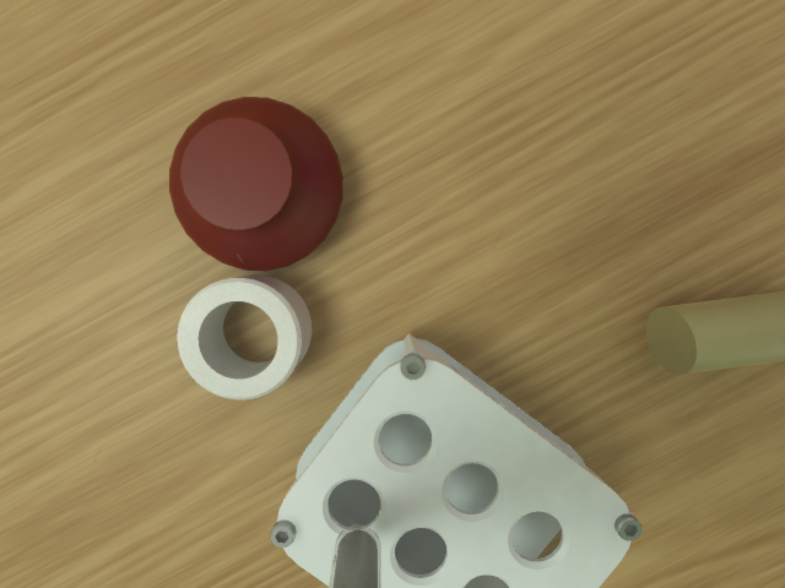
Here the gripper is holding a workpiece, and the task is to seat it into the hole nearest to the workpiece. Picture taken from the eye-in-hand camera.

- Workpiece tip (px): (358, 544)
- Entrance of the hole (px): (354, 508)
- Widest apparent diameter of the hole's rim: 54 px
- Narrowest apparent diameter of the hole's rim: 51 px
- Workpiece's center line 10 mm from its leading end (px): (355, 577)
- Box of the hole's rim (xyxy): [327, 482, 381, 533]
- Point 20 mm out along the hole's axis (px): (347, 567)
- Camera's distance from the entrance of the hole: 12.3 cm
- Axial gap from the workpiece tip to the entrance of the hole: 9 mm
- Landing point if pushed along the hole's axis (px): (360, 519)
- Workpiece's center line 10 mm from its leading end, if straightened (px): (355, 578)
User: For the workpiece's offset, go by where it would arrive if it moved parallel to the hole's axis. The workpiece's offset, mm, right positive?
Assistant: 2 mm
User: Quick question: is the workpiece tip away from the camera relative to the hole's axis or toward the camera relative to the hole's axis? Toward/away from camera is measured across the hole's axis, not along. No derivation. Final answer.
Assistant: Away
